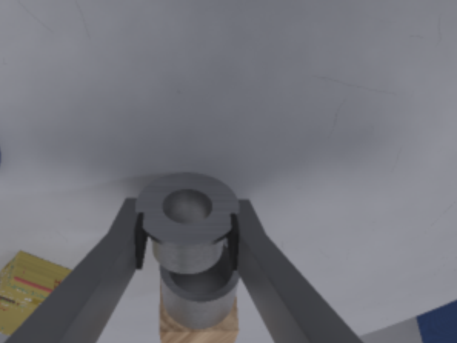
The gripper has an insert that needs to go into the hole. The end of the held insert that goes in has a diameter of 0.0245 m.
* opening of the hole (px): (200, 264)
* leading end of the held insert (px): (187, 246)
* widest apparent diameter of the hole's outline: 67 px
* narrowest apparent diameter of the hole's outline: 58 px
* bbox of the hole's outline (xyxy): [167, 236, 234, 294]
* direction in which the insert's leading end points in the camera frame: [-0.02, 0.84, 0.54]
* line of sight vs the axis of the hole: 27°
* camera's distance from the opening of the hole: 16.2 cm
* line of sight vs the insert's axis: 40°
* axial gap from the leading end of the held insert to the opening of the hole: 13 mm
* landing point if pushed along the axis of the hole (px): (186, 262)
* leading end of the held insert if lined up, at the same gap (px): (202, 247)
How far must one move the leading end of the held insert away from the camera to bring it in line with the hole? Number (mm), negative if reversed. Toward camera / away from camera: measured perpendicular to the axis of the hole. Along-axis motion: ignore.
0
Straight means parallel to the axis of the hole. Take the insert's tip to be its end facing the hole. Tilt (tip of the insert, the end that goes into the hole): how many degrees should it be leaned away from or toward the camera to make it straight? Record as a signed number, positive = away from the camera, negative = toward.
11°
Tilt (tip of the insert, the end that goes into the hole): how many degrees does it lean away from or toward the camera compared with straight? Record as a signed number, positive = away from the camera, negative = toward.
-11°
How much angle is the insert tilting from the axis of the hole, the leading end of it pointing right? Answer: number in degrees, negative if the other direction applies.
1
